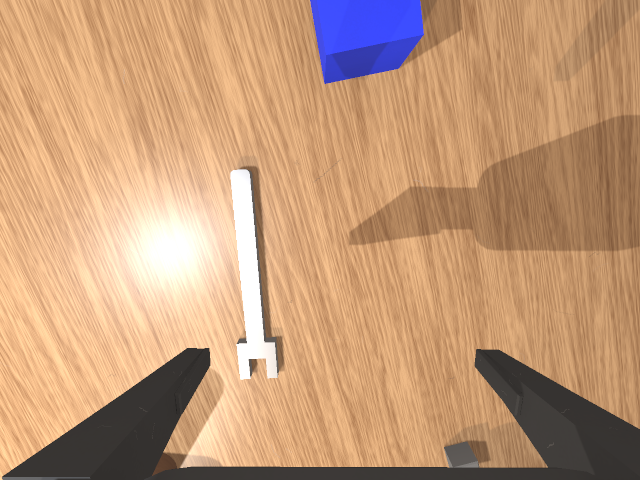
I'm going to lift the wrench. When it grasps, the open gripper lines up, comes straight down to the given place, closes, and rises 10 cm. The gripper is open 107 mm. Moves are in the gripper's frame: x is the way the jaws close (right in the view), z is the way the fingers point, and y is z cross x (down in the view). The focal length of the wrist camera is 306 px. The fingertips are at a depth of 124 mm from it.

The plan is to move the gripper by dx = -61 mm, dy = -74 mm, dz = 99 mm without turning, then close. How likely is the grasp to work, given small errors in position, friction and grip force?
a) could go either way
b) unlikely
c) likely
a
